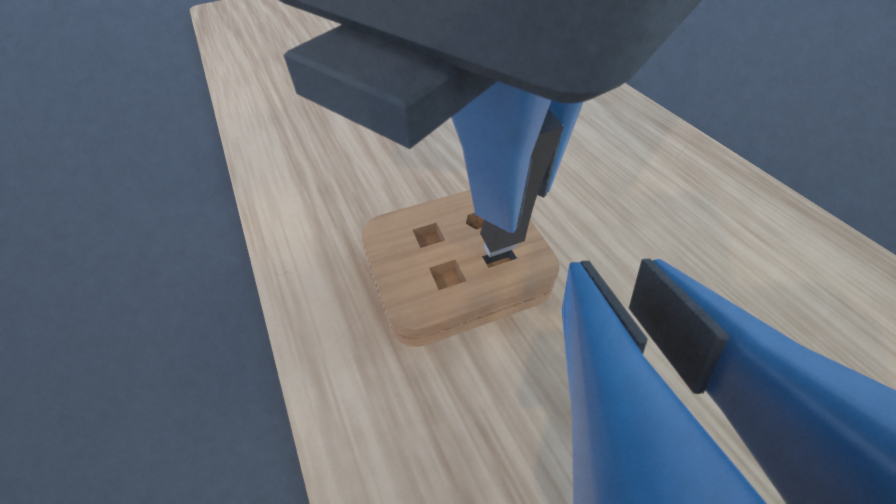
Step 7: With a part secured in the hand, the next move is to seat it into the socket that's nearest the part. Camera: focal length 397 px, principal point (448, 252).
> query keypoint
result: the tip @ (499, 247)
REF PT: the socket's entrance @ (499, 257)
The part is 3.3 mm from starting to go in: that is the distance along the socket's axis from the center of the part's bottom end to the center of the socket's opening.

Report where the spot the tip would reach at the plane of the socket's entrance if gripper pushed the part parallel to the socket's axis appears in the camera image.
(498, 253)
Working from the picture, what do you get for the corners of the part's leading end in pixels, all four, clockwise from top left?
(484, 247), (509, 238), (515, 248), (489, 257)
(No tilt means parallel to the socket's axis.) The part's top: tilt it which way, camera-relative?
Away from the camera.
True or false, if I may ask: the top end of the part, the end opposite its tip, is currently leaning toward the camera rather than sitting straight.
True
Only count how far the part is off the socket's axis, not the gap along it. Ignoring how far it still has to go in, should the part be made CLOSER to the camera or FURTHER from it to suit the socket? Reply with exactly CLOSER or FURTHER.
CLOSER
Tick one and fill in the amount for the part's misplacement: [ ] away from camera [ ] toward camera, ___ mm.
Away from camera, 1.5 mm
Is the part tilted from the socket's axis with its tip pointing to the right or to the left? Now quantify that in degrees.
left, 3.8 degrees
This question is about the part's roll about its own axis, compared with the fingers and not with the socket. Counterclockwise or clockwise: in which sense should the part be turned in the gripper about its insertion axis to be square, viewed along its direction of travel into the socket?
Counterclockwise
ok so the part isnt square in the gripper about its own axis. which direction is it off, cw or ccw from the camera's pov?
cw
